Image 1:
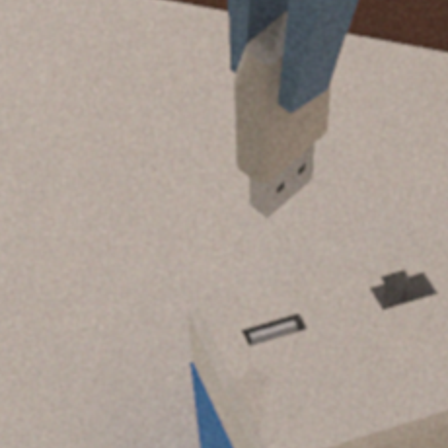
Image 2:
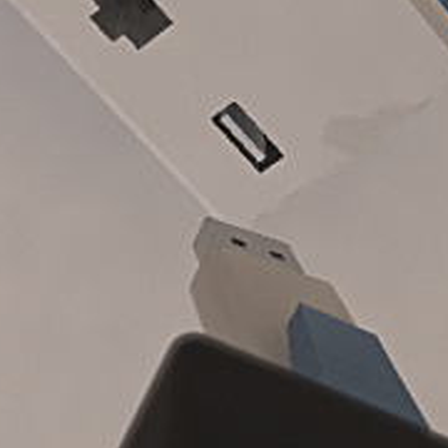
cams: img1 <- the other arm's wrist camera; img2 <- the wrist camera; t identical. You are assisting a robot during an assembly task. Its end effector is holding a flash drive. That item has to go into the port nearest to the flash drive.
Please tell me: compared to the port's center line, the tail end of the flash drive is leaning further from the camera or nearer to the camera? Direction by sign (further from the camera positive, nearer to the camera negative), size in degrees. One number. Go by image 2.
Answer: -6
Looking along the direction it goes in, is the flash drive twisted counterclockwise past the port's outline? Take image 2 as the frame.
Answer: Yes.
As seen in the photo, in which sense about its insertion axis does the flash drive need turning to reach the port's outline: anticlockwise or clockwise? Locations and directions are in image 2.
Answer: clockwise
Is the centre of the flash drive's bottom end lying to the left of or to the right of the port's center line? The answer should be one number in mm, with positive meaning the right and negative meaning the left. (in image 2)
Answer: -1.4
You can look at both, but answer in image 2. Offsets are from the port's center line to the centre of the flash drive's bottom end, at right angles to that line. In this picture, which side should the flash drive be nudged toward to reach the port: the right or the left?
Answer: It should be nudged toward the right.
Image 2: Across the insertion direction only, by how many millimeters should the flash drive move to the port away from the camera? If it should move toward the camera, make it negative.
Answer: +2.0 mm
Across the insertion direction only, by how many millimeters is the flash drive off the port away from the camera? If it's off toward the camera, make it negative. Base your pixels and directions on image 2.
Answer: -2.0 mm
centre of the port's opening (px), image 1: (274, 329)
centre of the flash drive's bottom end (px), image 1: (281, 192)
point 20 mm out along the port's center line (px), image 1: (270, 252)
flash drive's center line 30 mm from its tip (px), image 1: (283, 71)
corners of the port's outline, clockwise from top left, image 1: (240, 330), (299, 312), (308, 328), (249, 346)
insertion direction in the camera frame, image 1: [0.08, 0.58, 0.81]
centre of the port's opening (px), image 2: (247, 137)
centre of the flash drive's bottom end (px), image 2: (240, 244)
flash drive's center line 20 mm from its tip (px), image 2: (279, 325)
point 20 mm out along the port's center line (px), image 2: (250, 204)
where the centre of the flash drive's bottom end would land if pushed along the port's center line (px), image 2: (238, 126)
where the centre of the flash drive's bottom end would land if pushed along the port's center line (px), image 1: (286, 326)
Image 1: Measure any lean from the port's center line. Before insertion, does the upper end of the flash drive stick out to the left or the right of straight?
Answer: right
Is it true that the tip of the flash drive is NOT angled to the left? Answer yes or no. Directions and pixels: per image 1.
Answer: no
